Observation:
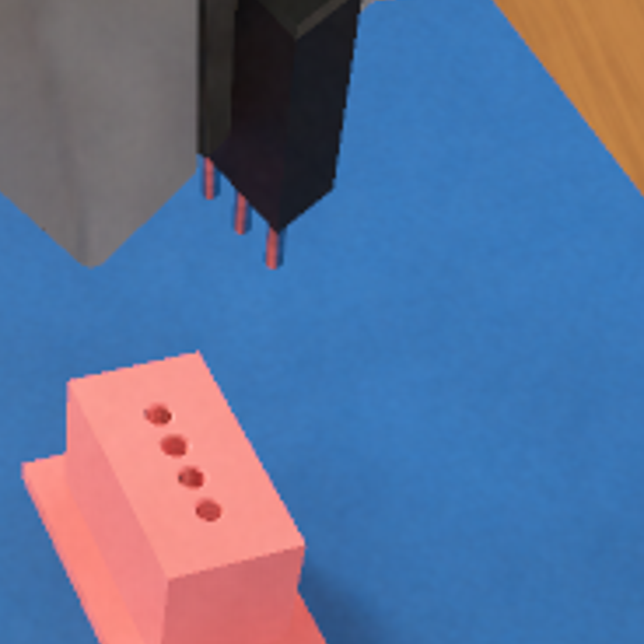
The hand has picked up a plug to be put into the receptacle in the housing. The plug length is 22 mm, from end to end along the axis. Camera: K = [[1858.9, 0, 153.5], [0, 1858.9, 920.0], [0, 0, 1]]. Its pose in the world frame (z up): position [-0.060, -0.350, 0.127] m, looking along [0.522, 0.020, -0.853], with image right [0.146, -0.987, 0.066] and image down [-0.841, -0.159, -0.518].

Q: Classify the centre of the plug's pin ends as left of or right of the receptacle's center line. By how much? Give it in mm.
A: Right, 0.7 mm
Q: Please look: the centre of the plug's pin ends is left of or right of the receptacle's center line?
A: Right
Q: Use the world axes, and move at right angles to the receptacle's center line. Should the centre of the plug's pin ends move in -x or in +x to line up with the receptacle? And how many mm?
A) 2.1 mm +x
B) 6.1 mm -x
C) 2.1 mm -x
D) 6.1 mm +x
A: B
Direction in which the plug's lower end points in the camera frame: [0.02, 0.15, 0.99]
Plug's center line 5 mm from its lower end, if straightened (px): (236, 122)
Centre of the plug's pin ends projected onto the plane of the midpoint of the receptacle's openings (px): (205, 386)
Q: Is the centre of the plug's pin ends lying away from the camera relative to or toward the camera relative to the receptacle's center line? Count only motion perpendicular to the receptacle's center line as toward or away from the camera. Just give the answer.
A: Away
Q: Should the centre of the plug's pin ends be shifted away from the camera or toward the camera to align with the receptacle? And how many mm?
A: Toward, 6.1 mm
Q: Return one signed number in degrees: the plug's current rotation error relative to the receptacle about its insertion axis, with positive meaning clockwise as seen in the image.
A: -19
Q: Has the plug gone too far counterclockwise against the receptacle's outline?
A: Yes
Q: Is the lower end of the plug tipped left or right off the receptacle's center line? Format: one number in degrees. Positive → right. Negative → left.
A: +2
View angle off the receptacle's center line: 45°
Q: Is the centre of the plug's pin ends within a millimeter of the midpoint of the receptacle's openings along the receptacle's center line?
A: No
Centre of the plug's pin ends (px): (226, 207)
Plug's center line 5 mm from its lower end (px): (228, 154)
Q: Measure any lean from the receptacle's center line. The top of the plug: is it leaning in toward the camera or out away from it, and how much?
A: In toward the camera, 23 degrees
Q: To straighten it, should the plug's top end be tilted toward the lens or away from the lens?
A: Away from the lens, 23 degrees.
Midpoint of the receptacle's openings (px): (183, 460)
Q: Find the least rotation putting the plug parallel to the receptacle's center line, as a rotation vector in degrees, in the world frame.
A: [1, 23, 0]
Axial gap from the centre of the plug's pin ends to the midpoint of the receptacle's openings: 12.1 mm
